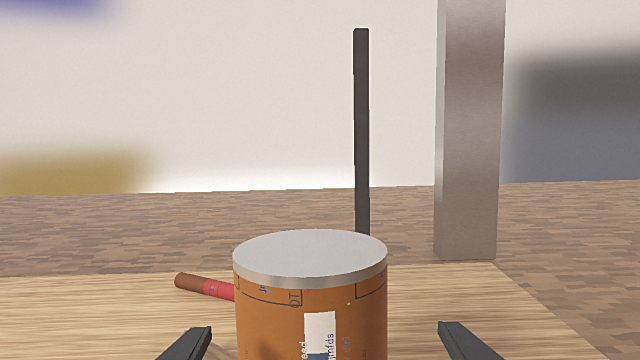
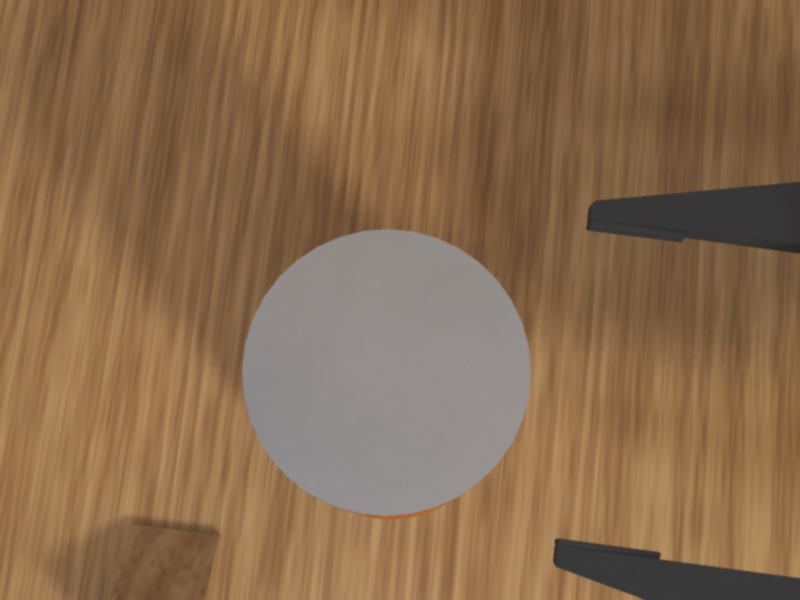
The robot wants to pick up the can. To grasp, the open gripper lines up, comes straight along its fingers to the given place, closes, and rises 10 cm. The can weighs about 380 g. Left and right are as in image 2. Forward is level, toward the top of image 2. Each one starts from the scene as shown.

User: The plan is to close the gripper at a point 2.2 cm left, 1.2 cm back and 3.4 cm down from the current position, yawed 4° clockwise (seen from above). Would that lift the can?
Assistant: No.

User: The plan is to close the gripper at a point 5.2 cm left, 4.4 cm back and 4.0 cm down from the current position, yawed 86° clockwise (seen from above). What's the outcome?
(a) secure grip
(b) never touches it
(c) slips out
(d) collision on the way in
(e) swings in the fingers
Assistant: b
